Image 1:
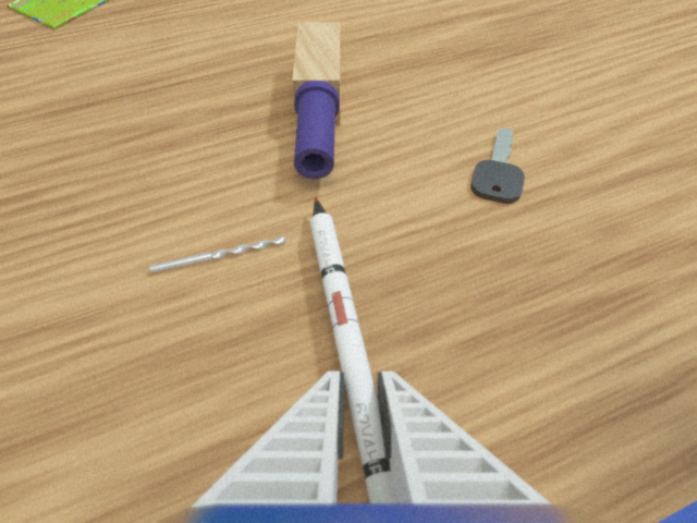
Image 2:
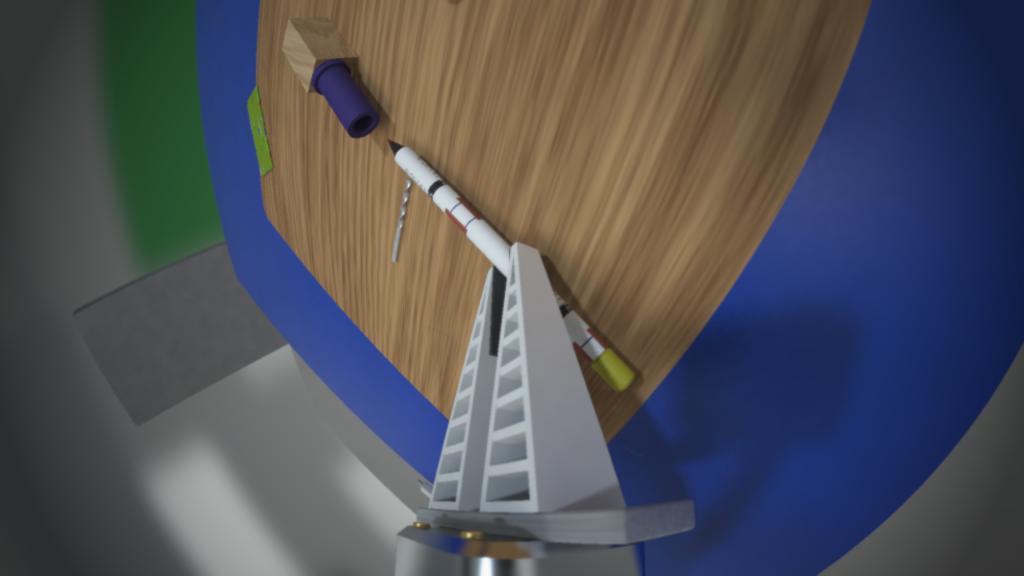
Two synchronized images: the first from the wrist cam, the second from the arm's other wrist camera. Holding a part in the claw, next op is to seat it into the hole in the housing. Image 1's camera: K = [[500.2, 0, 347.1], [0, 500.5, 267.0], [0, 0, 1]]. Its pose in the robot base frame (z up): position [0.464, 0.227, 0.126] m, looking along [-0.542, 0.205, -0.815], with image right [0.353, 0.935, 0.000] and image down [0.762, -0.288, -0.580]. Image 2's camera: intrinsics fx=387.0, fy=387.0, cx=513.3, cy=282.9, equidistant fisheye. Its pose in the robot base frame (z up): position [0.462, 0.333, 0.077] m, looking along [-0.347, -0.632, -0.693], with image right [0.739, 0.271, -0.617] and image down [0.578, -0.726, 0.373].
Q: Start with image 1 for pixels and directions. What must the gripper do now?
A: Swing the part's back end 11° left and 3° away from the camera, pivoting on its leading end. Shift the part 1.3 mm left and 5.8 mm toward the camera. Then guide it straight in.
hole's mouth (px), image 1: [313, 164]
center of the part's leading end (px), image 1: [315, 197]
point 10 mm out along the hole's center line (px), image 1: [313, 182]
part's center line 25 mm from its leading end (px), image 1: [326, 244]
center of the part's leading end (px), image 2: [388, 139]
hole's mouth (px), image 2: [364, 125]
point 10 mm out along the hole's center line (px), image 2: [373, 139]
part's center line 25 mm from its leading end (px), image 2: [418, 170]
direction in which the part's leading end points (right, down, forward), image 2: [-0.67, -0.70, 0.26]
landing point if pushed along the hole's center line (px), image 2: [375, 122]
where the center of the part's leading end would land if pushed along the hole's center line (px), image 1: [316, 175]
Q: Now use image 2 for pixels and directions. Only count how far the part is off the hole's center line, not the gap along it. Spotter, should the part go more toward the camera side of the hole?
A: Yes
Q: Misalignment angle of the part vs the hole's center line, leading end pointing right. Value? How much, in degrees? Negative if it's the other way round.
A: -6
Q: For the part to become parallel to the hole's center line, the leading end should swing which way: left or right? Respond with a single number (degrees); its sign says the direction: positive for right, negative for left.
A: 6
